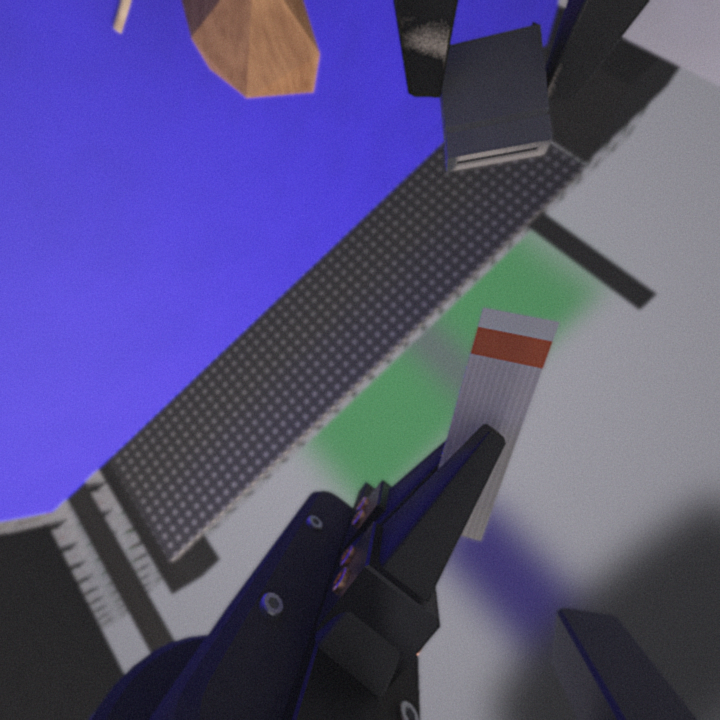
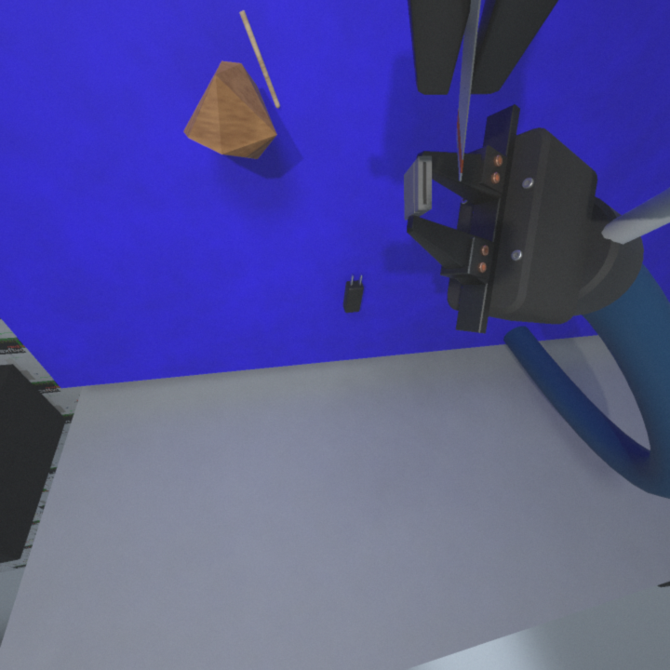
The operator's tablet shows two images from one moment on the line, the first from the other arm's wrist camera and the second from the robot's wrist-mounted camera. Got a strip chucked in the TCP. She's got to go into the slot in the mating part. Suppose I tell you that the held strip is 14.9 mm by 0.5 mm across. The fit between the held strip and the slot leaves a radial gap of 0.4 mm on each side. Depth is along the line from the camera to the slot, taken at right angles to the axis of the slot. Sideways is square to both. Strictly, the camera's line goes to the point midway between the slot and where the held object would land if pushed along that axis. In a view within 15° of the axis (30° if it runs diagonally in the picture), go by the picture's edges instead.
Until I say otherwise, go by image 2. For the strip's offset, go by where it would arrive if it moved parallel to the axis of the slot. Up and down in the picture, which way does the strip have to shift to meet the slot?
Up

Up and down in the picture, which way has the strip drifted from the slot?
Down

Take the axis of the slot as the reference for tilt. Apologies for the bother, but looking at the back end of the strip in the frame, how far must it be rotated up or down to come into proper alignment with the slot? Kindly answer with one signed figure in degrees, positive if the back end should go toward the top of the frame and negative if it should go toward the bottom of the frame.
-16.4°

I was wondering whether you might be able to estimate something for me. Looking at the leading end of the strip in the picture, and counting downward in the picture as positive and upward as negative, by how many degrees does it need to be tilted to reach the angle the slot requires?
-16.4°

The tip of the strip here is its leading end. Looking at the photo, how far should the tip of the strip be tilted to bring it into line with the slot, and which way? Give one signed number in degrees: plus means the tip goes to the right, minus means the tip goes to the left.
-19.2°

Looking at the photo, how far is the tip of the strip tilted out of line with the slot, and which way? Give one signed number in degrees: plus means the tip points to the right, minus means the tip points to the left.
19.2°

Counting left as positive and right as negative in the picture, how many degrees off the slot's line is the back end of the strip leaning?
19.2°
